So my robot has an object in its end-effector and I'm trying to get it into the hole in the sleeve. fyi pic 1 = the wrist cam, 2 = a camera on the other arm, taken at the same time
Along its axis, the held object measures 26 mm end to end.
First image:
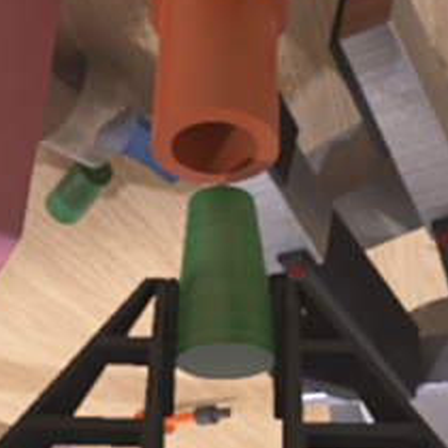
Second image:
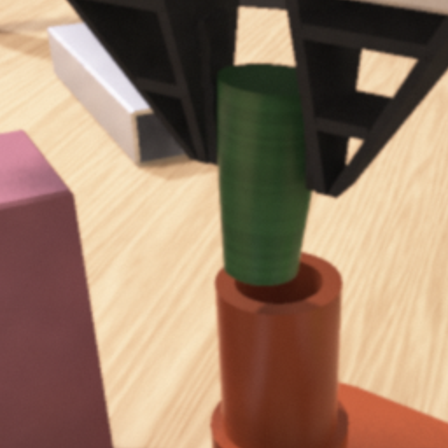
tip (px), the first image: (221, 205)
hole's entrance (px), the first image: (214, 149)
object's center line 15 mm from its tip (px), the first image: (223, 291)
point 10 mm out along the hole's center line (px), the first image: (212, 207)
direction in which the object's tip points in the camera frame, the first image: [-0.02, -0.87, 0.49]
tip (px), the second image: (260, 267)
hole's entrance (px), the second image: (278, 280)
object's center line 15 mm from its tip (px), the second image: (267, 163)
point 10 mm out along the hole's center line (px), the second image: (278, 218)
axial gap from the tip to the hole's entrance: 5.7 mm
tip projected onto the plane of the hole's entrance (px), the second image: (261, 302)
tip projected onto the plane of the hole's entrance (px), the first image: (222, 174)
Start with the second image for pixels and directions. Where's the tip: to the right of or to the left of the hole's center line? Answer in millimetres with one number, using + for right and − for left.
-2.6
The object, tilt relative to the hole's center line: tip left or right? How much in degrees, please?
4° left
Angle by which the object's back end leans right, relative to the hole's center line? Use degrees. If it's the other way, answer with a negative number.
4
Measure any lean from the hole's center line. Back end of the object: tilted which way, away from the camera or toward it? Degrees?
Away from the camera, 2°
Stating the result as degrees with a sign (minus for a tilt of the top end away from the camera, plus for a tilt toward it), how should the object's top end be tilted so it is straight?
+2°
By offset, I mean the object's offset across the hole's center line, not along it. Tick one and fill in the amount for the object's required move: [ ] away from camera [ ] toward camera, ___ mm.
Away from camera, 6.0 mm
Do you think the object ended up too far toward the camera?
Yes
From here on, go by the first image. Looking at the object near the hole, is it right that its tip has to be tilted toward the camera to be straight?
Yes
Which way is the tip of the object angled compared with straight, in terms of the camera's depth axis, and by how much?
Away from the camera, 4°
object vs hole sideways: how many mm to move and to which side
1.2 mm, left
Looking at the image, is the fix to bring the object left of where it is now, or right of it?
The fix is to bring it left.
